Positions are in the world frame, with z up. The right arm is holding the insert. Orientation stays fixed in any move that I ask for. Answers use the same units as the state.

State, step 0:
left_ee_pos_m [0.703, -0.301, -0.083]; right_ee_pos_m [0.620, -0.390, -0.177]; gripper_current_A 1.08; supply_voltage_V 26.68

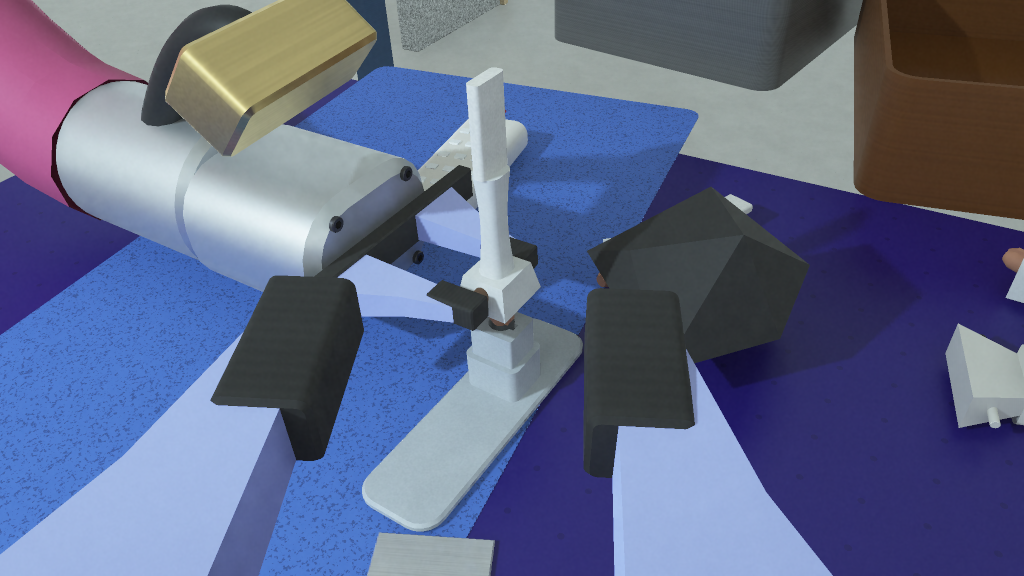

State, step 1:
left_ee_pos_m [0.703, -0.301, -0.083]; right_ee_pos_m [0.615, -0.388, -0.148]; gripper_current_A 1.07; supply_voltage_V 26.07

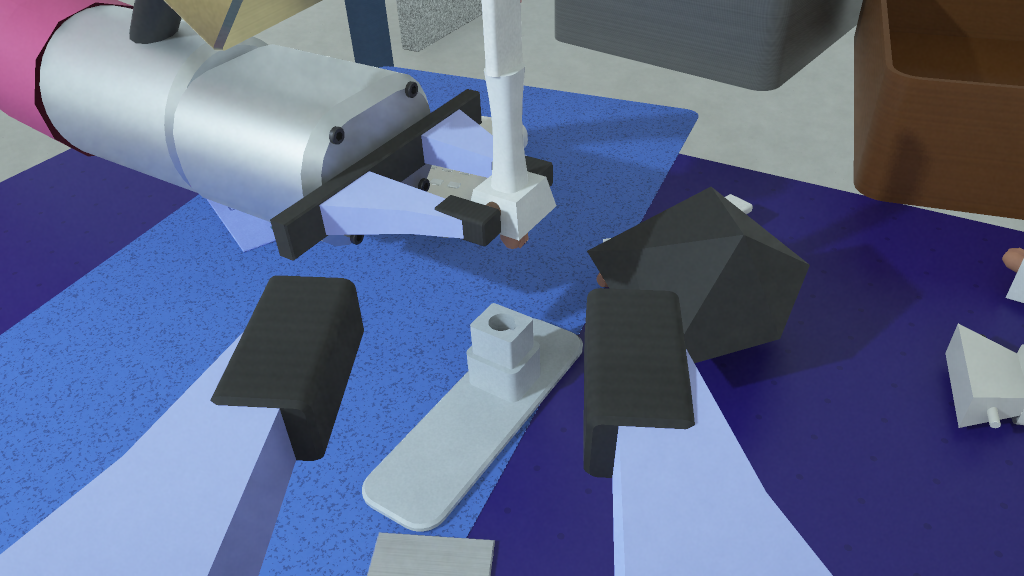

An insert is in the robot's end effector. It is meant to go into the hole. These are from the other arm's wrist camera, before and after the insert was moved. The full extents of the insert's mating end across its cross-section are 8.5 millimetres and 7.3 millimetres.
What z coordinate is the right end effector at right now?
-0.148 m
